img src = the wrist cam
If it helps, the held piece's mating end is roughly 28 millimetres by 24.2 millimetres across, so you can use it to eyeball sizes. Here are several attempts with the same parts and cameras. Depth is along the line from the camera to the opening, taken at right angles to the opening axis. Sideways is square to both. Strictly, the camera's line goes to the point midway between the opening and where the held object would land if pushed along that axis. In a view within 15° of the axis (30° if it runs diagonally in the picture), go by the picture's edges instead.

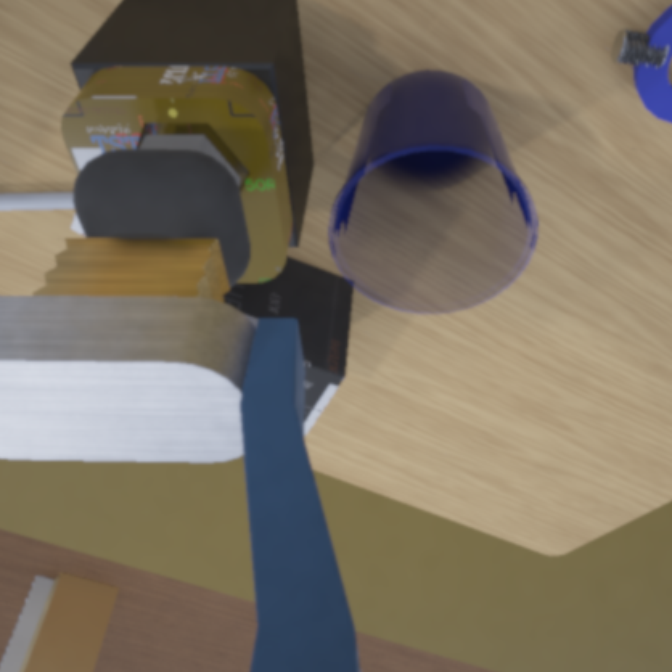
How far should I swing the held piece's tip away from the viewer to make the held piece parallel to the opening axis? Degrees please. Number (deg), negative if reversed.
0.0
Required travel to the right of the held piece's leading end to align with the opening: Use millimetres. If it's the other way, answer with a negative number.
0.0
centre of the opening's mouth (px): (189,172)
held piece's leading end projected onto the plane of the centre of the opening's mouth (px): (189,172)
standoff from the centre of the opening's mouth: 1.6 mm

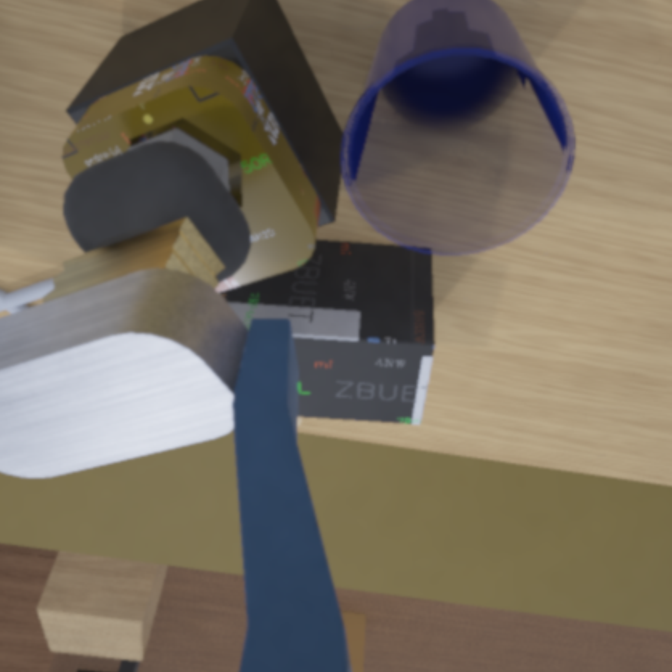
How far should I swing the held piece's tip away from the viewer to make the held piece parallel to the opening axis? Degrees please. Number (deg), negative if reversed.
0.0
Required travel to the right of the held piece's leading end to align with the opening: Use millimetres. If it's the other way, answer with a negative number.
+1.2
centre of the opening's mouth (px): (188,174)
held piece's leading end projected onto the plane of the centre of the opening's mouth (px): (182,174)
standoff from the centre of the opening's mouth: 0.6 mm

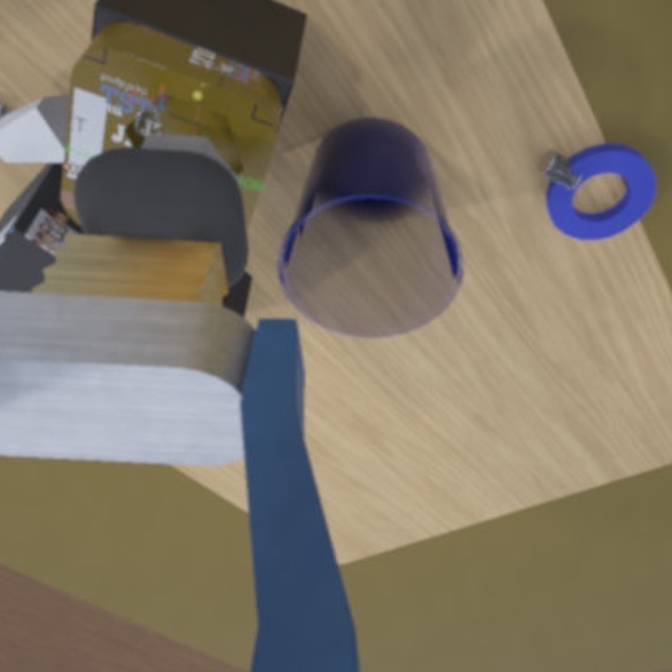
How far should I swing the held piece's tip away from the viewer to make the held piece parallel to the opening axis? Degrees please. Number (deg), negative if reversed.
+1.3
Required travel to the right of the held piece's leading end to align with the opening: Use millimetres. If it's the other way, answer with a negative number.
-2.6
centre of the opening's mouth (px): (185,150)
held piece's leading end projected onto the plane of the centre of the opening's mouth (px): (194,155)
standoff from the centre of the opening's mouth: 10.3 mm

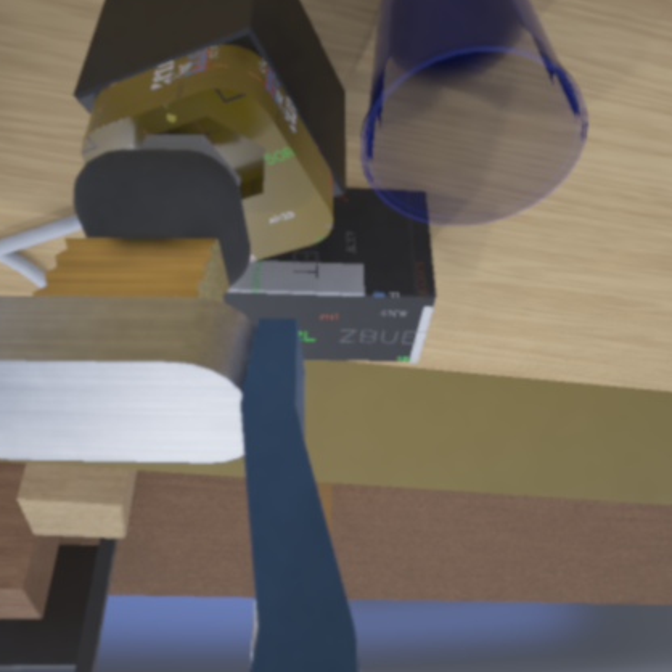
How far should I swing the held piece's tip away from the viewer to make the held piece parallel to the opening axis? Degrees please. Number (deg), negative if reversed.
-9.3
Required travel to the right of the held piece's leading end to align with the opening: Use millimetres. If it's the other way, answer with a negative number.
+5.1
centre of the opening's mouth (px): (210,166)
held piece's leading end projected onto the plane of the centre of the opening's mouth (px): (188,168)
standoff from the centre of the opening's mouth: 2.8 mm

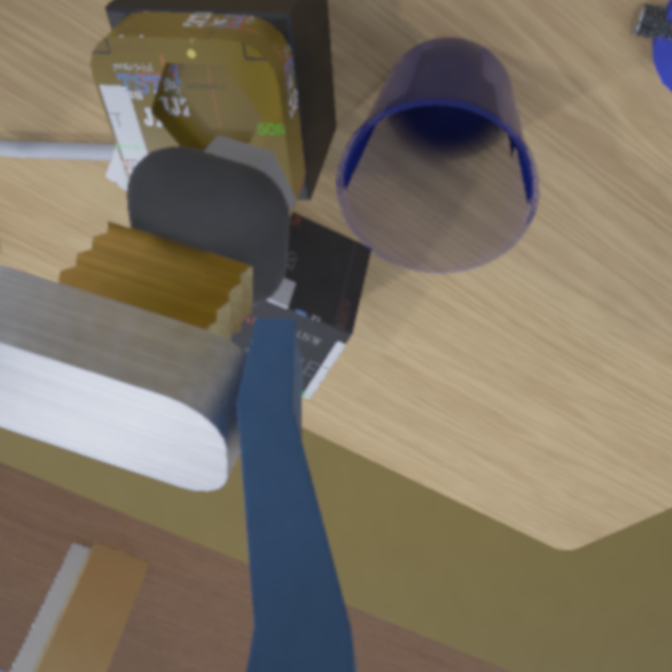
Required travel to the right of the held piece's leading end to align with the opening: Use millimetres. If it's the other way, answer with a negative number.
-17.5
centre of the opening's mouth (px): (205,113)
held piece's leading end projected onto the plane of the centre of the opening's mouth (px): (268,138)
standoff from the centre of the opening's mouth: 22.7 mm

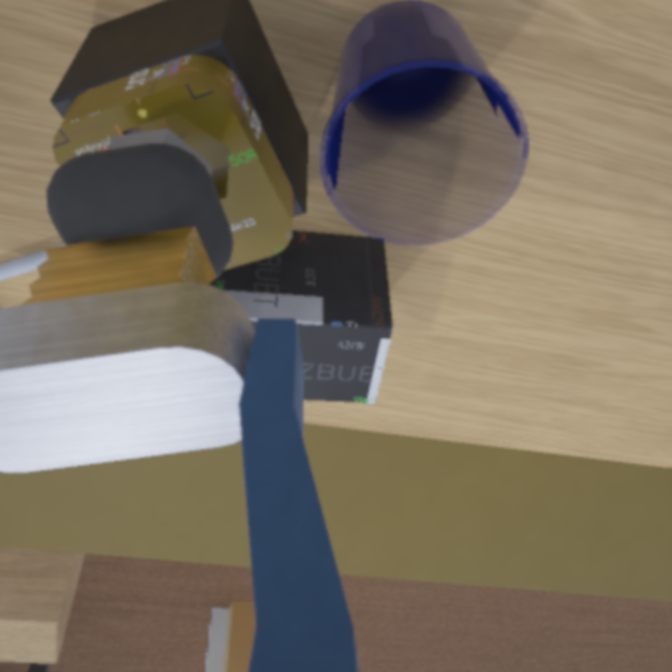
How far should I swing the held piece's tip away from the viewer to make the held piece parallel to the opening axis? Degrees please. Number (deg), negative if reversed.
0.0
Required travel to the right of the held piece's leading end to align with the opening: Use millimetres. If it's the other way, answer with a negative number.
+3.6
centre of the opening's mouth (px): (176,166)
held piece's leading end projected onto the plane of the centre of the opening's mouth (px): (166,149)
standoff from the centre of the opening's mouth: 11.1 mm

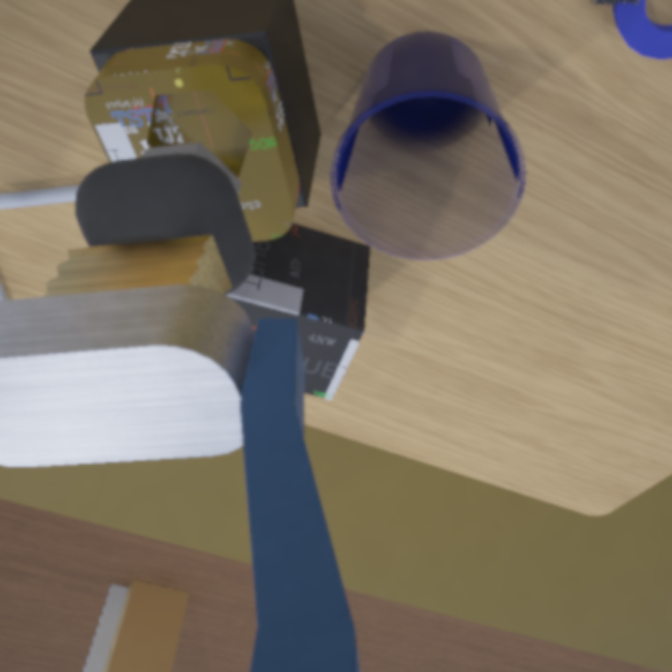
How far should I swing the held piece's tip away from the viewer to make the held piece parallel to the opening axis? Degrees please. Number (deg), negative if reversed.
-2.2
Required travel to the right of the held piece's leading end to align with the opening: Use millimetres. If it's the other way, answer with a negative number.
-2.9
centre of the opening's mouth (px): (199,138)
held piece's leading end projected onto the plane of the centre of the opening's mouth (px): (211,136)
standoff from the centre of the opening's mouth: 25.3 mm

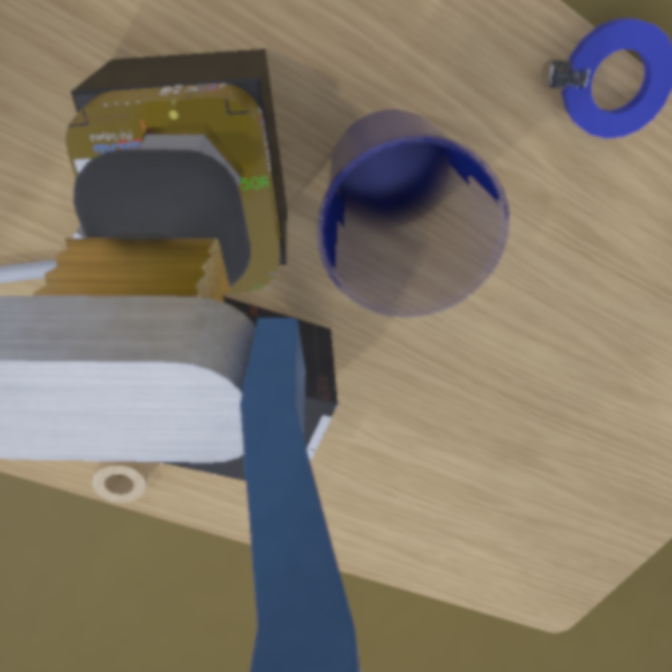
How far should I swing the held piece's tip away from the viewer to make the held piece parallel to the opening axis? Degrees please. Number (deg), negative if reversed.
+15.8
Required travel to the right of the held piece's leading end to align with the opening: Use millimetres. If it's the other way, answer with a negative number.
-0.1
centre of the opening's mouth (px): (187,176)
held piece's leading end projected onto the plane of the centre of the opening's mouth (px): (193,160)
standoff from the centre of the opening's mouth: 12.5 mm
